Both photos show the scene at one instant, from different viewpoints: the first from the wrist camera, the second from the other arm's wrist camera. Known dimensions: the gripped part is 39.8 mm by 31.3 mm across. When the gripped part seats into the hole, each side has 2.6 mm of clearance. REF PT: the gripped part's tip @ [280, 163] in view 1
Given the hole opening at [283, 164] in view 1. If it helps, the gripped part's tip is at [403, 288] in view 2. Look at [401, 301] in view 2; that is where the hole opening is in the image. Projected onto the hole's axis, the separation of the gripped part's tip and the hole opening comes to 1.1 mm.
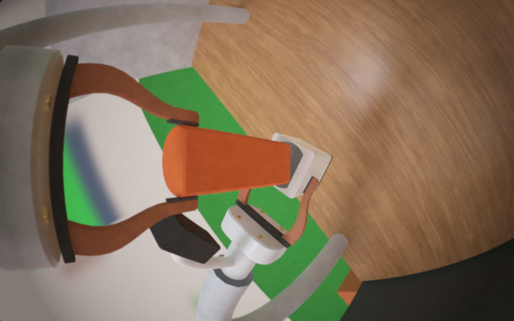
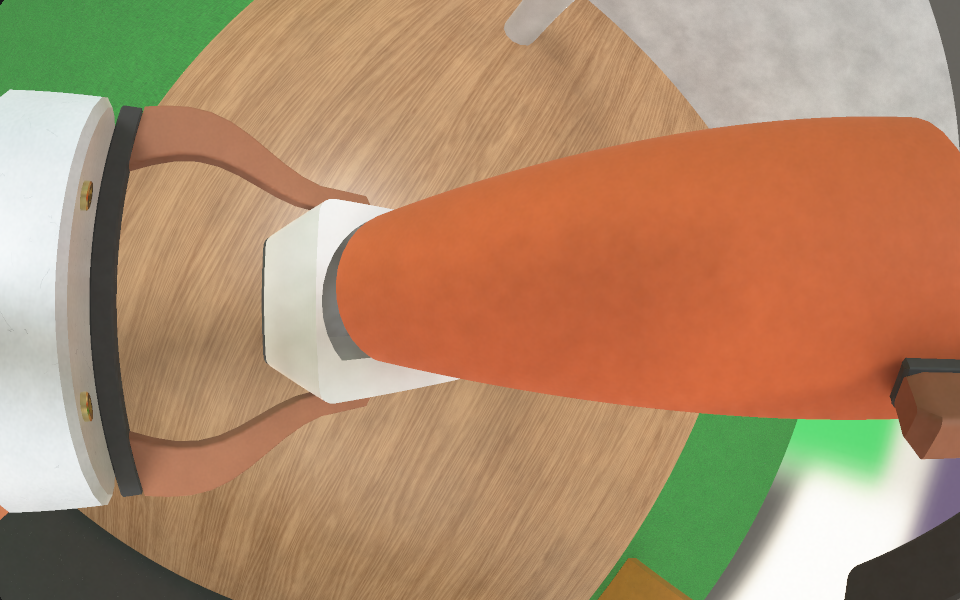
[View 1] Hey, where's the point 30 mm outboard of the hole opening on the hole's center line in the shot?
[264, 164]
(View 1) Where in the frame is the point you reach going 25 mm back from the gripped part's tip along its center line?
[264, 162]
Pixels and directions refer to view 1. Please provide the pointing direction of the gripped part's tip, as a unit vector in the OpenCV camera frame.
[0.63, 0.02, 0.78]
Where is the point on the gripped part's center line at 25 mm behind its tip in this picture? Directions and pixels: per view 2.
[474, 284]
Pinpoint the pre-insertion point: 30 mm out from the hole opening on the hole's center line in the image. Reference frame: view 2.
[488, 301]
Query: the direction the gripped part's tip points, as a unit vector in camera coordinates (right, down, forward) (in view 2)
[-0.75, 0.01, 0.66]
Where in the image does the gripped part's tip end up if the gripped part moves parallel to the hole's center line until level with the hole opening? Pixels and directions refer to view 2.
[401, 288]
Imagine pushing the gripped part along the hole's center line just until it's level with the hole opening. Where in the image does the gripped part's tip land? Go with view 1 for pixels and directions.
[281, 163]
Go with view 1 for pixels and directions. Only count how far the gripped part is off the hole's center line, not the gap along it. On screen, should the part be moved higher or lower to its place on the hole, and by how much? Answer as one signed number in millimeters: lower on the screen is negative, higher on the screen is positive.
-1 mm
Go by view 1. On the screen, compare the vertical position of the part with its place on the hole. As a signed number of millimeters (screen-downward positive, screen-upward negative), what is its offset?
-1 mm
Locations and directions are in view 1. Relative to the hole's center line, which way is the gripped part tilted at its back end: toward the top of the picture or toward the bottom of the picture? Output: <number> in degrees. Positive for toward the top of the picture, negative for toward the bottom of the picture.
0
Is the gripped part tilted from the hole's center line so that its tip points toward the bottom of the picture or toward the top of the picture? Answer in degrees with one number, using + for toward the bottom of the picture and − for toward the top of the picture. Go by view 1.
0
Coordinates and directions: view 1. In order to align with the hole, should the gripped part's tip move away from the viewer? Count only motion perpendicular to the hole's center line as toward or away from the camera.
No
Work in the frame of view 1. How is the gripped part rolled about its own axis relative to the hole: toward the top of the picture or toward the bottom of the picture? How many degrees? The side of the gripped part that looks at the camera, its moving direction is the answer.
Up, 27 degrees
